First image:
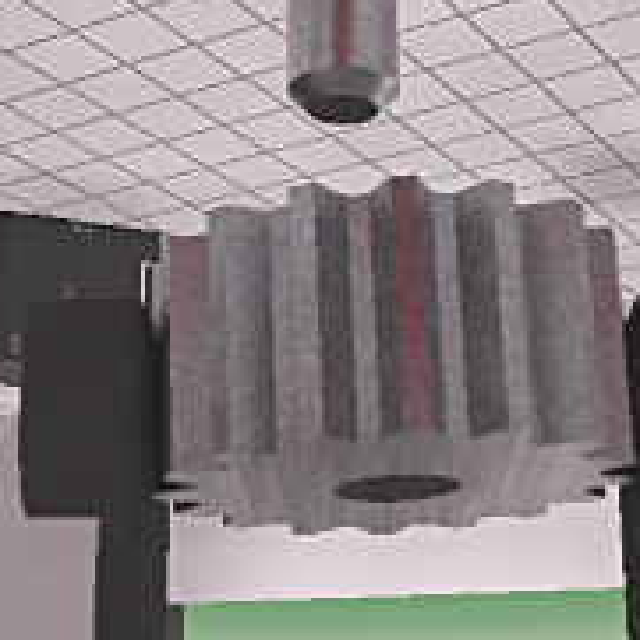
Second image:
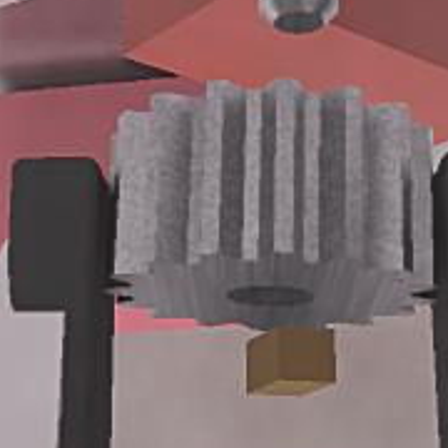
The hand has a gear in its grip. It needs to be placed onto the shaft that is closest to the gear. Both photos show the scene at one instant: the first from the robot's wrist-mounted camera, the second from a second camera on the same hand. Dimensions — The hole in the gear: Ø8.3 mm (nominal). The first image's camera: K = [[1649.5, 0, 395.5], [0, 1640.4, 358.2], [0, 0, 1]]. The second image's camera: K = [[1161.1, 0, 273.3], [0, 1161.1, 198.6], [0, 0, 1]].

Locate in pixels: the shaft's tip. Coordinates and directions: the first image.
(343, 110)
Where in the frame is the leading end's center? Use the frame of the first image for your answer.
(385, 266)
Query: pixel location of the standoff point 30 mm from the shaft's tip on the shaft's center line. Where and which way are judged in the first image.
(347, 533)
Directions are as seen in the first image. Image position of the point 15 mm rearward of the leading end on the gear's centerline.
(397, 485)
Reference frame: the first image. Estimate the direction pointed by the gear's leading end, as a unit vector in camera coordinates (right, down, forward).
[-0.05, -0.96, 0.29]
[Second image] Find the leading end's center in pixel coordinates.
(273, 143)
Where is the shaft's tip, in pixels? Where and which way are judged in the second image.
(298, 23)
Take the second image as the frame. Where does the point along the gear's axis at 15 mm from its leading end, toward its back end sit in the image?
(270, 294)
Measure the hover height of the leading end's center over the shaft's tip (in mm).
12 mm
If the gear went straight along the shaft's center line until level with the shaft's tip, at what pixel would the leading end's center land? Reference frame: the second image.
(270, 29)
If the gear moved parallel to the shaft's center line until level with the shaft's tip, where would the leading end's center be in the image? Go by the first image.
(383, 101)
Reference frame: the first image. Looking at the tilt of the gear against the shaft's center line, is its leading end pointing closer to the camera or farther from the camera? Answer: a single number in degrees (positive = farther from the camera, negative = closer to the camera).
-0.1
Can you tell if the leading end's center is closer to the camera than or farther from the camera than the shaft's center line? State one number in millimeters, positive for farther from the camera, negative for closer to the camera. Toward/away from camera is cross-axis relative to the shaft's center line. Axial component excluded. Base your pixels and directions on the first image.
-1
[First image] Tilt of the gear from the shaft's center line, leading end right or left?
Left
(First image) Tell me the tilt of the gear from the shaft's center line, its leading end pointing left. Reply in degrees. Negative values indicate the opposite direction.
2.0
